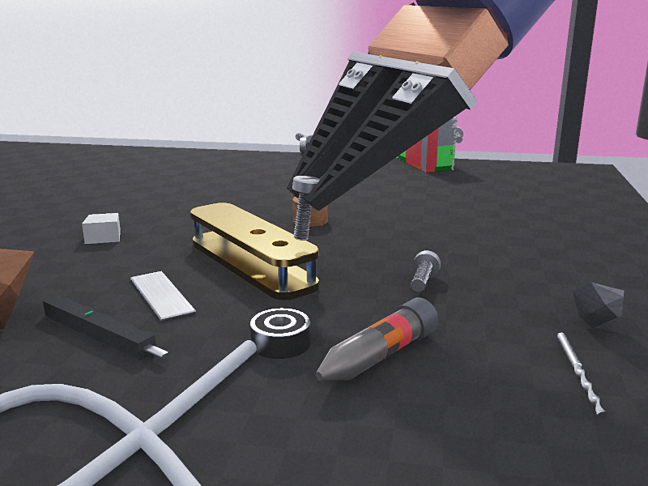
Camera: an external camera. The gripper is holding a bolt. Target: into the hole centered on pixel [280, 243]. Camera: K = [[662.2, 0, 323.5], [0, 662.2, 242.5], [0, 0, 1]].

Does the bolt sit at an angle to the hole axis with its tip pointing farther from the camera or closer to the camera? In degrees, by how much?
3° closer
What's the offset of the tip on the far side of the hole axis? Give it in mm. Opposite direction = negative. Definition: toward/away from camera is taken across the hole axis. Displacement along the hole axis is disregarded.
-8.7
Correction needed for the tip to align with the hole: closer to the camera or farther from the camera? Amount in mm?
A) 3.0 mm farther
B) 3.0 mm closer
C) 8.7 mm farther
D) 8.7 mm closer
C
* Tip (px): [300, 238]
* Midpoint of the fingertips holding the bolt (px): [302, 199]
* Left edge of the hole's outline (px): [271, 243]
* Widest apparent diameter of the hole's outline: 17 px
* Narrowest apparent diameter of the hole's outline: 6 px
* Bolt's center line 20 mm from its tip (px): [305, 202]
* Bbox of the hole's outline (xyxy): [271, 240, 288, 246]
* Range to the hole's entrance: 36.3 cm
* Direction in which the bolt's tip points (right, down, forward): [-0.13, 0.95, 0.30]
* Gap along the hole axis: 5.9 mm
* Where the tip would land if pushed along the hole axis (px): [300, 248]
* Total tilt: 8°
